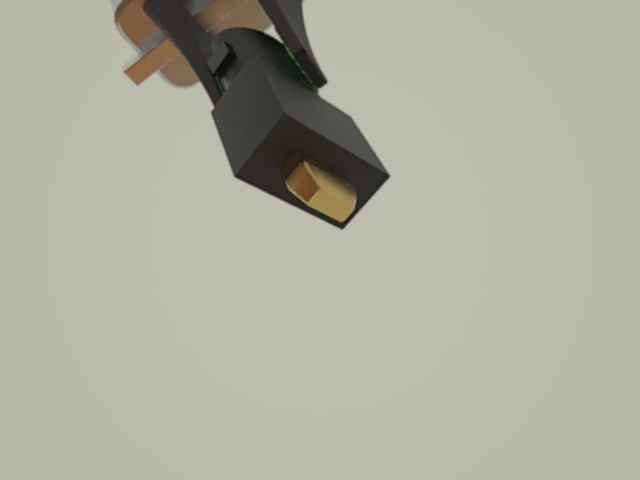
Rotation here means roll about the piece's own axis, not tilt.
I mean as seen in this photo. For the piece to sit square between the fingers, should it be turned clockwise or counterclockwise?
clockwise
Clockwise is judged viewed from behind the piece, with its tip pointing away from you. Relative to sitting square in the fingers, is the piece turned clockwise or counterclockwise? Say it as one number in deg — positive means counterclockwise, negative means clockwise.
-18
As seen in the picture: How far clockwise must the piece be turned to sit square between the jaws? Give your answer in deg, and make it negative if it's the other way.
18
